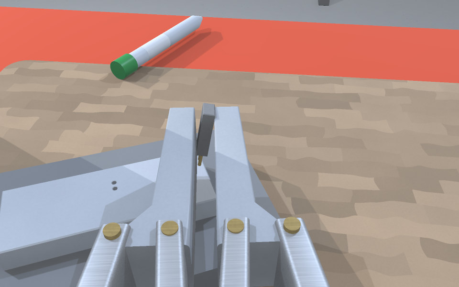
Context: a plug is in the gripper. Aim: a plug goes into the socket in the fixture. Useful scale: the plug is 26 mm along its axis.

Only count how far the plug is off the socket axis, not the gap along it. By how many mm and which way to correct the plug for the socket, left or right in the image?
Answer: 35 mm left

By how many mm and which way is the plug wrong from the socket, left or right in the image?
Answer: 35 mm right

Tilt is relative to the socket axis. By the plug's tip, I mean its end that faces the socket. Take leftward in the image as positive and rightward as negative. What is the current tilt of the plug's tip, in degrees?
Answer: 11°
